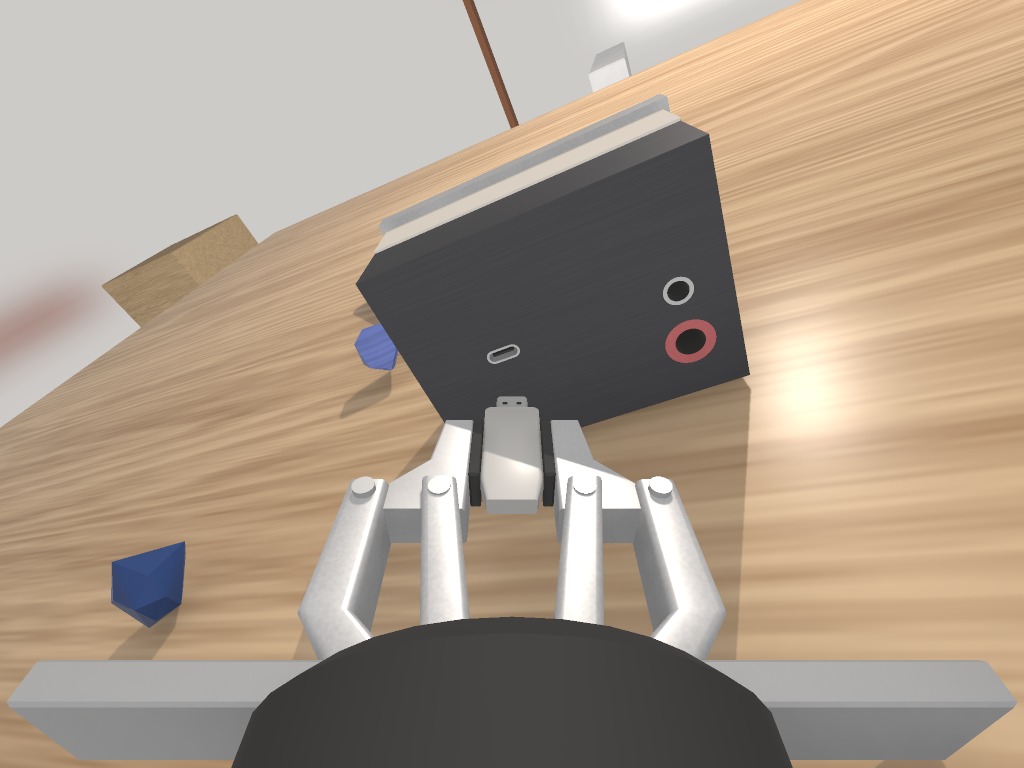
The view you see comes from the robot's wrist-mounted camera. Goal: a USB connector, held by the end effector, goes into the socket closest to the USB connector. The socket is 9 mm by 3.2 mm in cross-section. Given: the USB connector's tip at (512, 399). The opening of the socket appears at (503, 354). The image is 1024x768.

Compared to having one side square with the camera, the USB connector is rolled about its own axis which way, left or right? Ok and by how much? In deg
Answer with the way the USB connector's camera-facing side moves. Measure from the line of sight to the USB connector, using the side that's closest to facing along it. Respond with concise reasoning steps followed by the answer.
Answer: Across its leading end, its midline runs from (497, 399) to (526, 399)
Square to the camera, that would run from (497, 399) to (526, 399)
So it's rolled about 0°
Answer: 0°

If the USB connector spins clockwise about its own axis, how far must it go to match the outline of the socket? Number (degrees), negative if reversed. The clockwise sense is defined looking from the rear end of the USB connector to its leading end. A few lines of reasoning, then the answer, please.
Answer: Across its leading end, its midline runs from (497, 399) to (526, 399)
Matched to the socket, that would run from (498, 404) to (525, 394)
So it's rolled about 23° clockwise
Answer: -23

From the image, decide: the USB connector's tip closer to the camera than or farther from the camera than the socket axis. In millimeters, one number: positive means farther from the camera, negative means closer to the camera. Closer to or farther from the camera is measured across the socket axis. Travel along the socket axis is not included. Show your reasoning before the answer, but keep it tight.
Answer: Leading end at (512, 399), socket at (503, 354)
Gap along the axis ≈ 18.0 mm
Pushed straight in, it lands at (512, 364)
Its miss has a component of 9.8 px farther from the camera
Scale that way ≈ 2.81 px/mm
Offset = 9.8 / 2.81 = 3.5 mm
Answer: +3.5
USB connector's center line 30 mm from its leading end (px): (512, 479)
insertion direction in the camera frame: [0.00, -0.57, 0.82]
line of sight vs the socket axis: 31°
